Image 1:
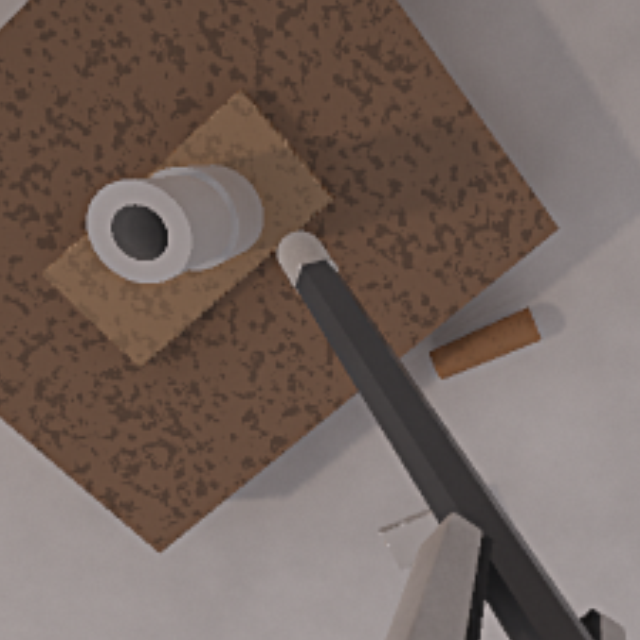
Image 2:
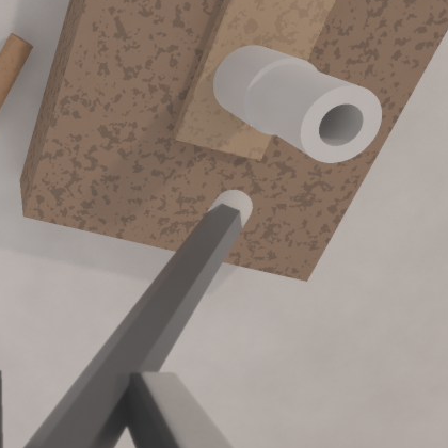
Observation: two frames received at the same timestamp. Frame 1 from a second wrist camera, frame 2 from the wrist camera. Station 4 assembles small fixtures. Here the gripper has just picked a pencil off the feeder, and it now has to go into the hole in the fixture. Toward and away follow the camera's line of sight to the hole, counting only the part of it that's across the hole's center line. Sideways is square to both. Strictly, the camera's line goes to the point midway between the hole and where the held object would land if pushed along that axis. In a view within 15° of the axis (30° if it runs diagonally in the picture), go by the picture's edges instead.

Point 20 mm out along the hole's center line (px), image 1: [107, 241]
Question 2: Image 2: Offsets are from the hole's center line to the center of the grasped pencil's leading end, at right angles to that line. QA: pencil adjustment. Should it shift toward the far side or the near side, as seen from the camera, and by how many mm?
Far side, 15.1 mm
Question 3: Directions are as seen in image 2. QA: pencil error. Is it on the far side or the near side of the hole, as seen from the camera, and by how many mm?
Near side, 15.1 mm
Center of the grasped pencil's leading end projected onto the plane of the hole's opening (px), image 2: [221, 192]
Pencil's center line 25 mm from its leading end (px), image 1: [333, 304]
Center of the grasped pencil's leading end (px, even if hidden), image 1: [298, 251]
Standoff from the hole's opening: 11.0 mm
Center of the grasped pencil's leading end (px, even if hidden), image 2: [234, 205]
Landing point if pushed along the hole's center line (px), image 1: [306, 246]
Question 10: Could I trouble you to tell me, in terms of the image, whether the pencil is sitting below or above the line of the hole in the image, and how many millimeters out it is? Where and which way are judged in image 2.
Below, 34.9 mm
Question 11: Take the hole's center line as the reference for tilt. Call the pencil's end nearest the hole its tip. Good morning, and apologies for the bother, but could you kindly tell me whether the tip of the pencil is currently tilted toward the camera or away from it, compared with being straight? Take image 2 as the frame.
Away
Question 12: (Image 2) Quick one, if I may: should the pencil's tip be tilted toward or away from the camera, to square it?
Toward
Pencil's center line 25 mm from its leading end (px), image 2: [215, 233]
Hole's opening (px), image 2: [340, 125]
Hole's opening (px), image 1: [139, 233]
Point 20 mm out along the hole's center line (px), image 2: [379, 144]
